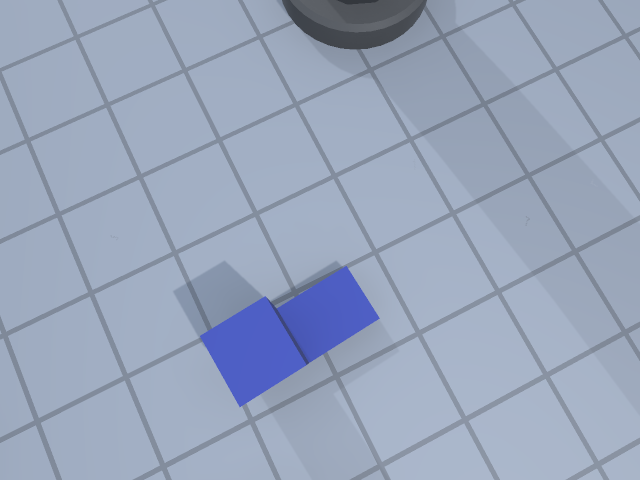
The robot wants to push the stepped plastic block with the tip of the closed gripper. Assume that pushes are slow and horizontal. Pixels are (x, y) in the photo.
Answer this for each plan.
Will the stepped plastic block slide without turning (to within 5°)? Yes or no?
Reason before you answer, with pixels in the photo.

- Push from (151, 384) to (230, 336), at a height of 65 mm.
Center of mass: (277, 342)
Looking along the push, its line passes 10 mm left of the center of mass.
Pushing on the left turns it clockwise.
Answer: No
